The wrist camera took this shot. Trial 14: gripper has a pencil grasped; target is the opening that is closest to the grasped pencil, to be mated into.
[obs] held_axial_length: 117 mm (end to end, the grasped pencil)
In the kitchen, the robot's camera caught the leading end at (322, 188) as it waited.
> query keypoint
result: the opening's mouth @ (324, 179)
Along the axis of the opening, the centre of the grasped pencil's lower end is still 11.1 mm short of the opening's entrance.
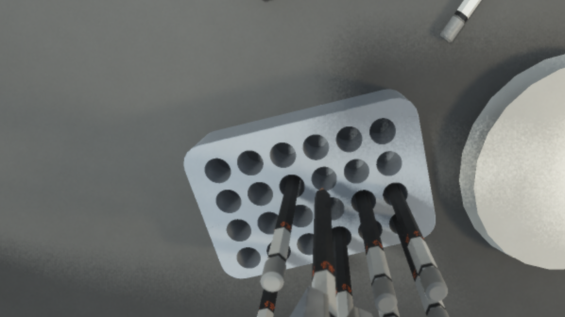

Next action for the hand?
It's lined up and straight, so push it straight in.

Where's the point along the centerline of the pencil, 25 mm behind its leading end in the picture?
(322, 208)

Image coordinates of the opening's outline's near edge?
(324, 166)

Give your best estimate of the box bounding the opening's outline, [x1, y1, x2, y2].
[311, 166, 336, 191]

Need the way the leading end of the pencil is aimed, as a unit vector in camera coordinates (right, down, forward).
[-0.05, -0.38, 0.92]

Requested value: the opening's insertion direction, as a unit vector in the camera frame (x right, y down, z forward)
[-0.04, -0.38, 0.93]

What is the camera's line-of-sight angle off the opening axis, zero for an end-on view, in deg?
18
